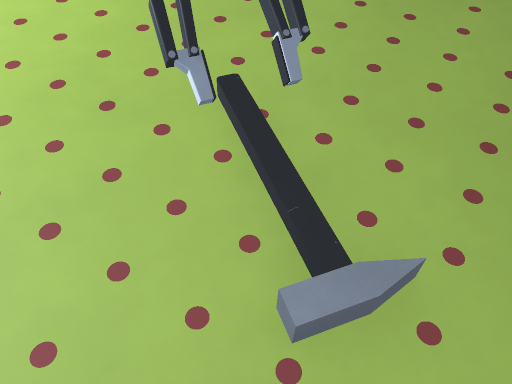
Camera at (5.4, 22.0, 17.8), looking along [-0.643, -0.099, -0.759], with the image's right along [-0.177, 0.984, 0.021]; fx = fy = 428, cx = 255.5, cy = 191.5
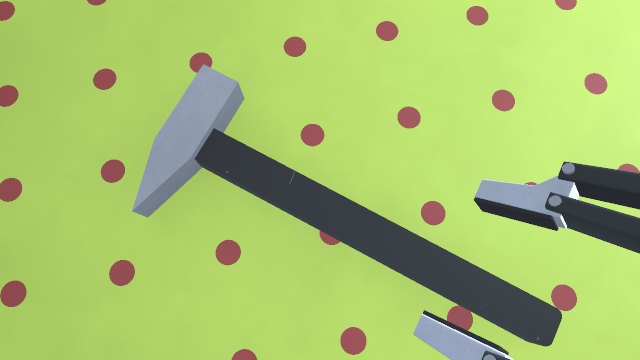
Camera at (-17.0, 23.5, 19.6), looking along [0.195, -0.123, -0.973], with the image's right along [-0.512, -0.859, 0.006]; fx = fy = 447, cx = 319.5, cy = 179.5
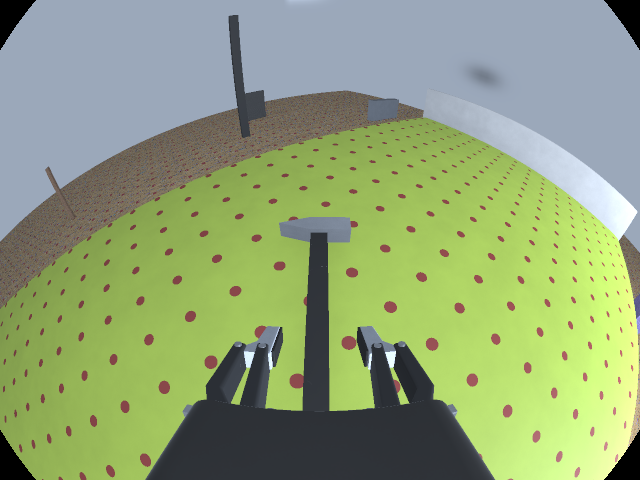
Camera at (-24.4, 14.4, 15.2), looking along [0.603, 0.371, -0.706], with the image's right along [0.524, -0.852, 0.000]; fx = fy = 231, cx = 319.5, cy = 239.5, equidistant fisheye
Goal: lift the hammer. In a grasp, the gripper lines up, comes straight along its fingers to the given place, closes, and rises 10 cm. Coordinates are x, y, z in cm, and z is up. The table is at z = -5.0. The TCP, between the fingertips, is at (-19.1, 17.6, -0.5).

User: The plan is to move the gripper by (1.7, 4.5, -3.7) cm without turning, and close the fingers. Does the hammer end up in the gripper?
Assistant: No.

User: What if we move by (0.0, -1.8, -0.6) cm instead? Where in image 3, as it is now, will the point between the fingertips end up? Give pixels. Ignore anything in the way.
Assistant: (341, 349)

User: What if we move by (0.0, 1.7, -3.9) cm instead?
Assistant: (303, 341)

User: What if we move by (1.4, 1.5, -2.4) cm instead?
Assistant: (313, 323)

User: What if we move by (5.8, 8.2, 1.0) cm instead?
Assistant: (277, 234)

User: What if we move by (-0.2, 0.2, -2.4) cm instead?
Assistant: (316, 345)

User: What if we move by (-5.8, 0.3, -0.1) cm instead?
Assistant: (268, 398)

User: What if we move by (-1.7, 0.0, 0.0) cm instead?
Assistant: (307, 353)

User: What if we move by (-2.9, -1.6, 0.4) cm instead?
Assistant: (317, 378)
